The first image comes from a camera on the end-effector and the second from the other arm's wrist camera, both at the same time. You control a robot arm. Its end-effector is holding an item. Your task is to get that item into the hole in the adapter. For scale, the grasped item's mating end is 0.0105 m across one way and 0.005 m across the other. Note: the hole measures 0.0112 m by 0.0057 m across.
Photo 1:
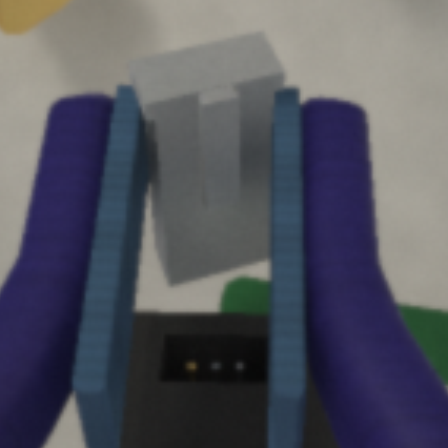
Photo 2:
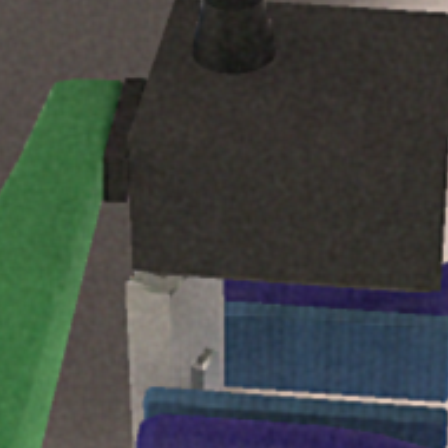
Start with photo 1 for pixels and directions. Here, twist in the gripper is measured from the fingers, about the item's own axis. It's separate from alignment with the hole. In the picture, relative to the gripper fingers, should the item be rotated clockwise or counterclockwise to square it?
It should be rotated clockwise.
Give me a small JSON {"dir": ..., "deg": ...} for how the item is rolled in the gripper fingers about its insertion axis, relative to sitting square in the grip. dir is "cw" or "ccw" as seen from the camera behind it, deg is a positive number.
{"dir": "ccw", "deg": 20.3}
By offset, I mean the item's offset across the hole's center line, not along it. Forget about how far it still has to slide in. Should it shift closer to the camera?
Yes
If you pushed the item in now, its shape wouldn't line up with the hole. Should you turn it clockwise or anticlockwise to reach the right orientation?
Turn it clockwise.
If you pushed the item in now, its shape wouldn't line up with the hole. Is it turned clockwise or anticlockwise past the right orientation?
It's turned anticlockwise past it.
